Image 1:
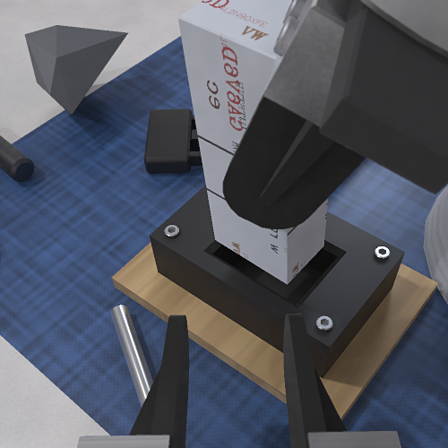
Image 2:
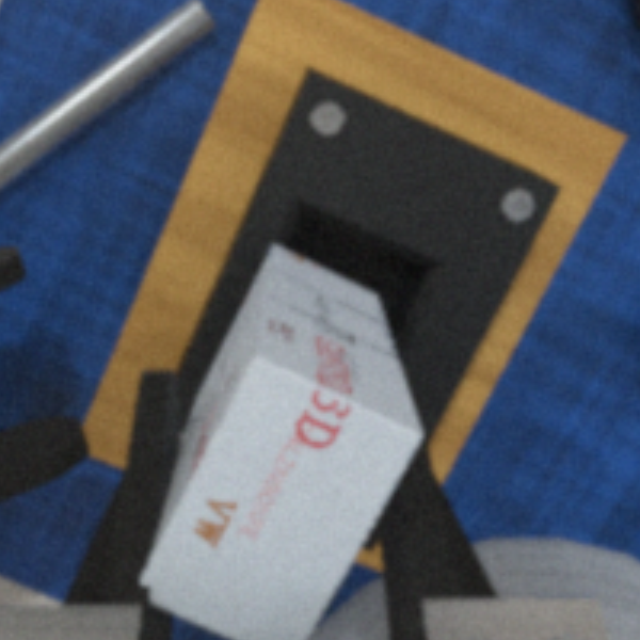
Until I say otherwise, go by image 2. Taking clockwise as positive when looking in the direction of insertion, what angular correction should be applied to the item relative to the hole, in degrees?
-2°
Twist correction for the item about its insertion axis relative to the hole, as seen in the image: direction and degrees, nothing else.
counterclockwise 2°
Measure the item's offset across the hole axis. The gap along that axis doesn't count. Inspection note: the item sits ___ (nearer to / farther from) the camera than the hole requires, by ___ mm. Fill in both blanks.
Nearer to, 1.3 mm
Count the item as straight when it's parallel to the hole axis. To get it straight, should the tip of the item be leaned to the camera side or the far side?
Lean it 3° to the camera side.
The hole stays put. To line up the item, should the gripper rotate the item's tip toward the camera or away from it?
Rotate the tip 3° toward the camera.
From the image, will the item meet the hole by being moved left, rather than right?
No
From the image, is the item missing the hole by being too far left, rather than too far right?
Yes
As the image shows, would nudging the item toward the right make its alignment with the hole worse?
No
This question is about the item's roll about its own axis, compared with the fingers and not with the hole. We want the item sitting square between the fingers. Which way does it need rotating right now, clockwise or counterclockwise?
It needs rotating counterclockwise, by 27°.
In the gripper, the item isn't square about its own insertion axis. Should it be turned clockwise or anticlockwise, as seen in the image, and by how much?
anticlockwise, 27°
